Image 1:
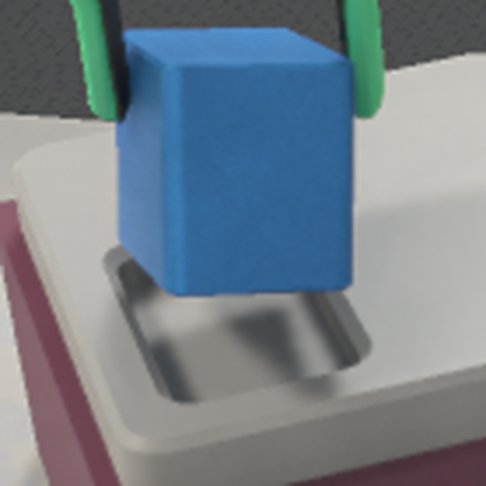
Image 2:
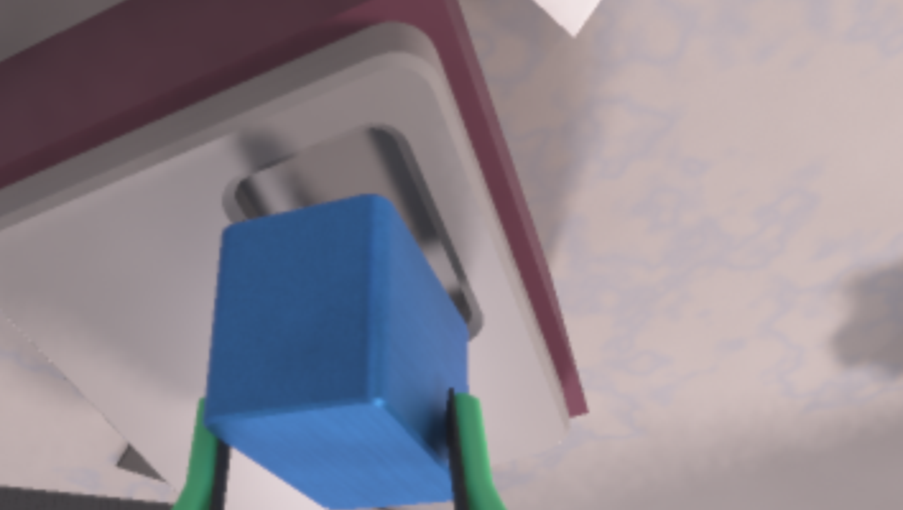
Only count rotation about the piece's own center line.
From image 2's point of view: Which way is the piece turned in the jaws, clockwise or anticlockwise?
Anticlockwise
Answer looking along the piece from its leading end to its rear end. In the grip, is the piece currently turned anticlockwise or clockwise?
Clockwise
